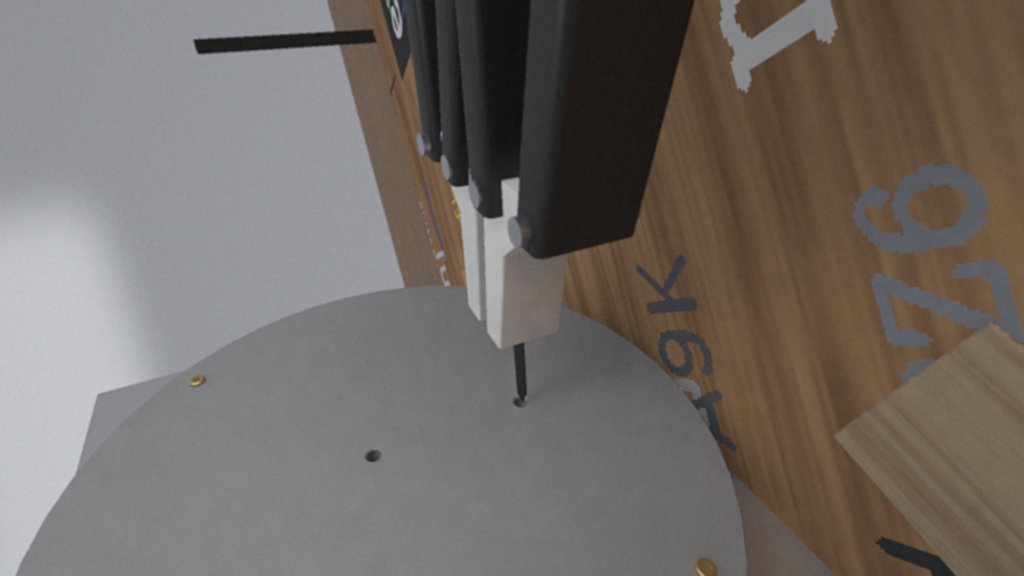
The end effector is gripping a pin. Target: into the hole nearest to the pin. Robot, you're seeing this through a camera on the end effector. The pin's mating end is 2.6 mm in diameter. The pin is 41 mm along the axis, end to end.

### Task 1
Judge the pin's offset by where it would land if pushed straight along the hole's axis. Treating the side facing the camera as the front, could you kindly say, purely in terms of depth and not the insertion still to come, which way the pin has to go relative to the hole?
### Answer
Toward the back
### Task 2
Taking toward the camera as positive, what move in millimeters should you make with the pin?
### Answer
-1 mm
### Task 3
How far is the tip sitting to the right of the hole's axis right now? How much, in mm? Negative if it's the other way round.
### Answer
1
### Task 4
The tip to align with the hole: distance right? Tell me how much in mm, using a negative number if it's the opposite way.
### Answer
-1
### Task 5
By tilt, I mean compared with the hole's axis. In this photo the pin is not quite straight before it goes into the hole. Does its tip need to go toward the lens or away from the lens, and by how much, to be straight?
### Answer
Toward the lens, 8.0°
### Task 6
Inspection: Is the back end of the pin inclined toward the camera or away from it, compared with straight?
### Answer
The back end is inclined 8.0° toward the camera.
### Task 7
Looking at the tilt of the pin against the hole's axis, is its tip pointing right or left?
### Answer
right
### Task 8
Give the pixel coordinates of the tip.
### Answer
(522, 401)
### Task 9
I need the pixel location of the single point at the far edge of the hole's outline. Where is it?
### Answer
(520, 396)
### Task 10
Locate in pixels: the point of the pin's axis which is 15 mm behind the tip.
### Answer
(520, 363)
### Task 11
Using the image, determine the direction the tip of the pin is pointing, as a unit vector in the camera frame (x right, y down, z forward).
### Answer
[0.06, 0.75, 0.66]
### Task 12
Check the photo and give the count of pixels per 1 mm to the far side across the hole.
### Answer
2.8
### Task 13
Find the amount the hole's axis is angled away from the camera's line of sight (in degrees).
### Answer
44.1
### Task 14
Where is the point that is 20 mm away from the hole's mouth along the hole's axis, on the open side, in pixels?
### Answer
(521, 342)
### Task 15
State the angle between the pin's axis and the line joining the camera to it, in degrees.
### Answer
36.1
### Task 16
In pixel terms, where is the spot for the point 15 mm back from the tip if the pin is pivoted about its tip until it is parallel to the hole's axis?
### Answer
(523, 357)
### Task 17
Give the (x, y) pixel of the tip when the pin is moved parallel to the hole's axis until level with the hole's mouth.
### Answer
(522, 405)
